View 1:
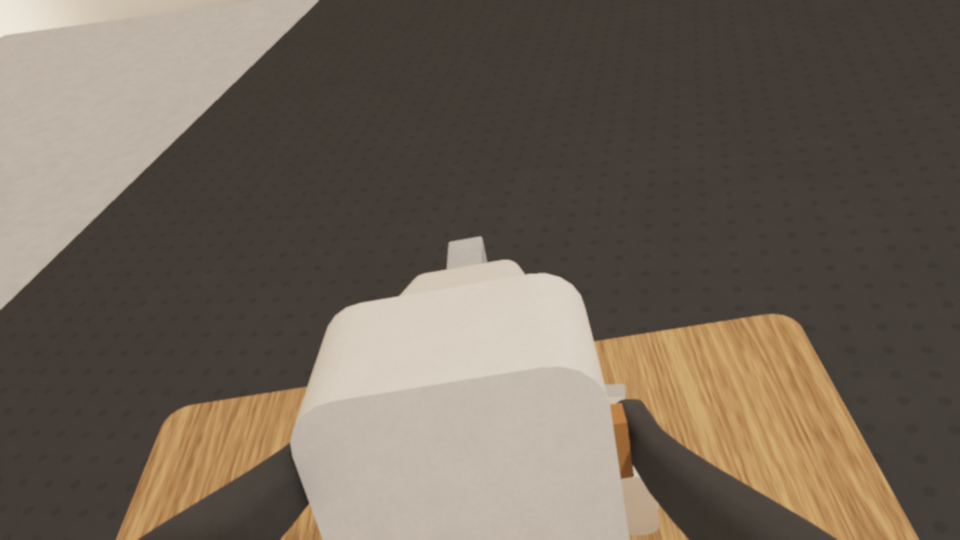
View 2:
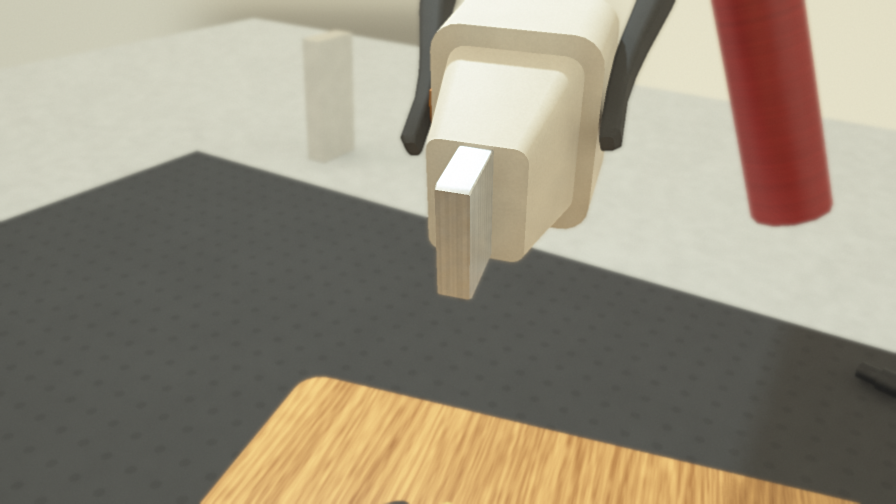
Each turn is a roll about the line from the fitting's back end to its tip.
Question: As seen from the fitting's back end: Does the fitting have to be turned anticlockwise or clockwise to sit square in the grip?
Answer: Clockwise
